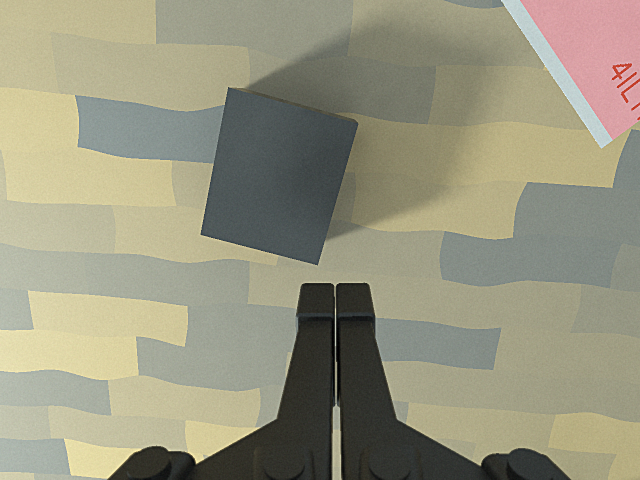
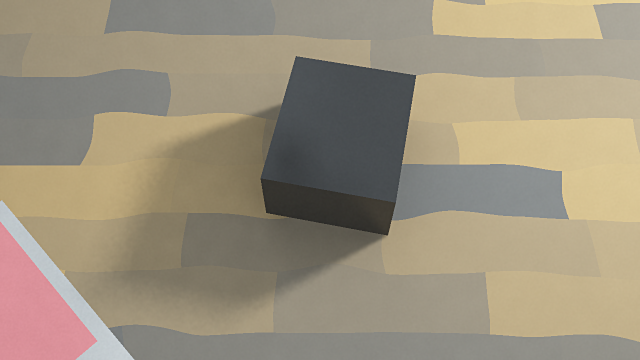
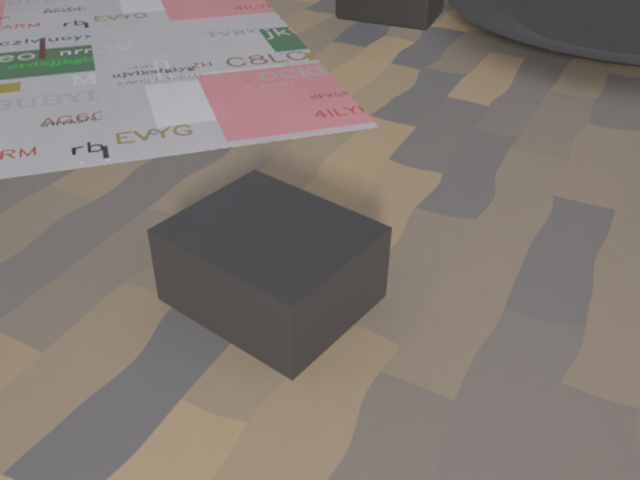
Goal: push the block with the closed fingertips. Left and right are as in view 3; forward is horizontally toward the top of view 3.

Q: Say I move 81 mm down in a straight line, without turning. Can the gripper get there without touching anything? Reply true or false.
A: false
